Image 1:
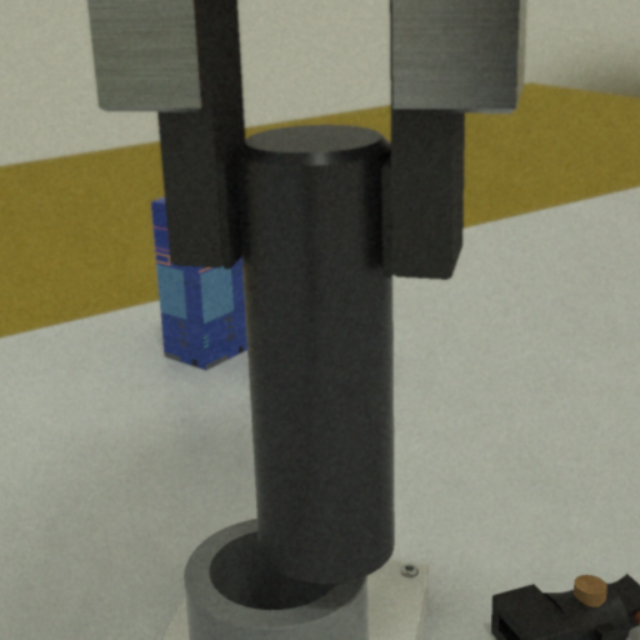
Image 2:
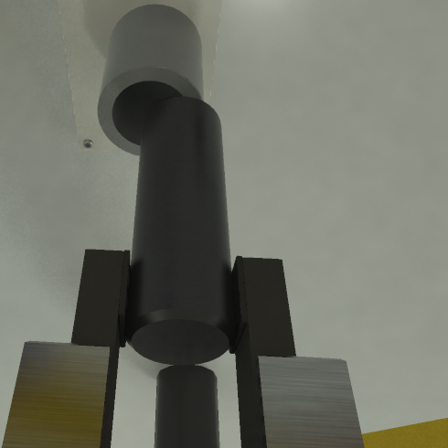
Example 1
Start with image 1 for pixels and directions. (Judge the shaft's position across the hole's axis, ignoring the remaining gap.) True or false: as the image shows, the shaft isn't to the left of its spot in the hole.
True
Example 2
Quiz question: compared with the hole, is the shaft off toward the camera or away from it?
Toward it
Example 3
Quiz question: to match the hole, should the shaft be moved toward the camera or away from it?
Away from it
